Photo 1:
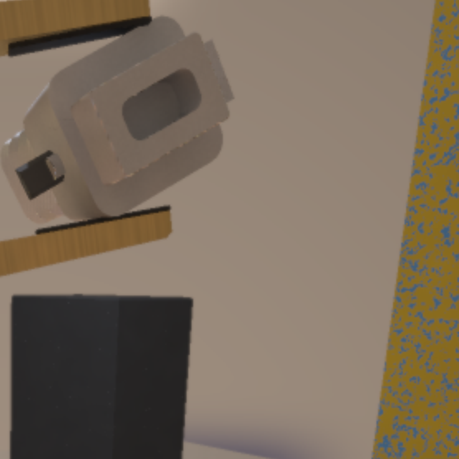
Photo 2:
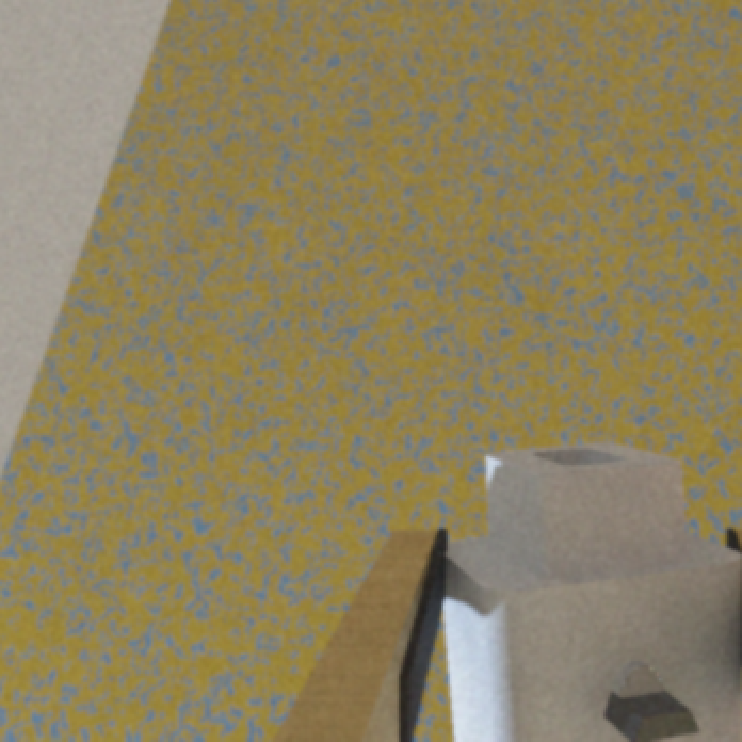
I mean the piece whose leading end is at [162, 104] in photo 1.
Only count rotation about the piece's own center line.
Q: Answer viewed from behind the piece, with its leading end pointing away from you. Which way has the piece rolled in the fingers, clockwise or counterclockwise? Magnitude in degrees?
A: Clockwise, 18°
